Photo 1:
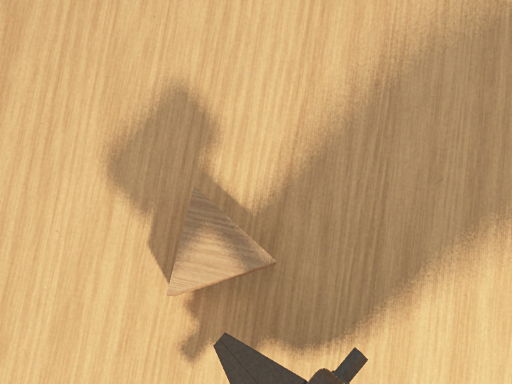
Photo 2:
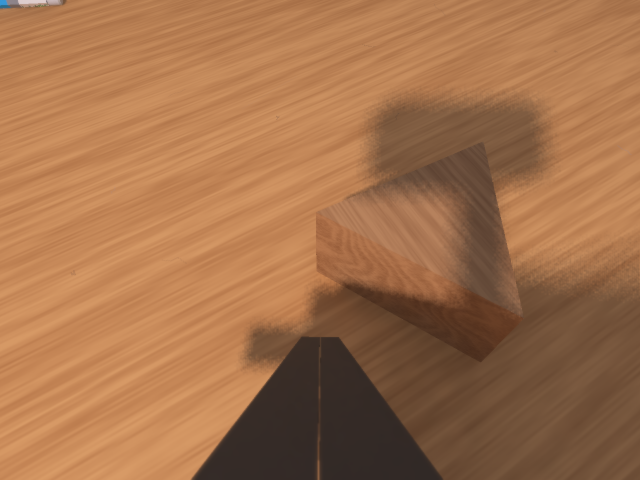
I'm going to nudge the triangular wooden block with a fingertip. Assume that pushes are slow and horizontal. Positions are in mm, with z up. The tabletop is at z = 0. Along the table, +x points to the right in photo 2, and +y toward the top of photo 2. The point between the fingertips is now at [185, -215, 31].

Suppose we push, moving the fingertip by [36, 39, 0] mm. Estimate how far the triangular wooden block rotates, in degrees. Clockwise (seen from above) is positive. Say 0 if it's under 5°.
0

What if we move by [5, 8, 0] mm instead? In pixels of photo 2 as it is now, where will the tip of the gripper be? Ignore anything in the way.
[334, 332]

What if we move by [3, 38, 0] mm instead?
[327, 253]

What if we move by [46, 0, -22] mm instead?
[448, 376]
